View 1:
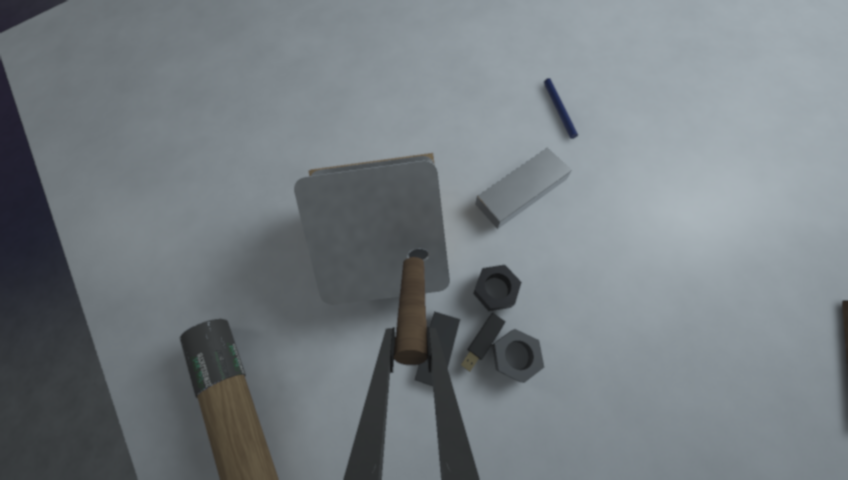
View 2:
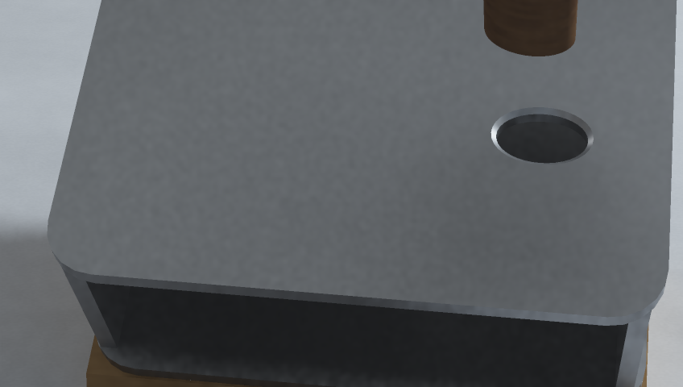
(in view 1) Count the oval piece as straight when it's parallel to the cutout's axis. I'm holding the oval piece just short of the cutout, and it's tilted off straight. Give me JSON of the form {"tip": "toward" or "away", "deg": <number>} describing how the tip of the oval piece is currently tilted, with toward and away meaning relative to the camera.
{"tip": "toward", "deg": 2}
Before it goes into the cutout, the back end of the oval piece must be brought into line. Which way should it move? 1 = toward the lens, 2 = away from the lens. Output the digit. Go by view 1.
1
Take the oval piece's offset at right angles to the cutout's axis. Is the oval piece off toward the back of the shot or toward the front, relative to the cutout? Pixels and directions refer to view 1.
Toward the front
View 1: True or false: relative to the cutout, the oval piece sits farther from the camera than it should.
False
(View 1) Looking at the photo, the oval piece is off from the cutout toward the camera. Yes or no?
Yes
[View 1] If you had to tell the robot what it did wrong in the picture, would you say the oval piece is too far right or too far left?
I'd say it's too far left.
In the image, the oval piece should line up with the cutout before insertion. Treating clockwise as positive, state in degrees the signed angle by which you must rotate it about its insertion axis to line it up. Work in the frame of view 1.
-8°
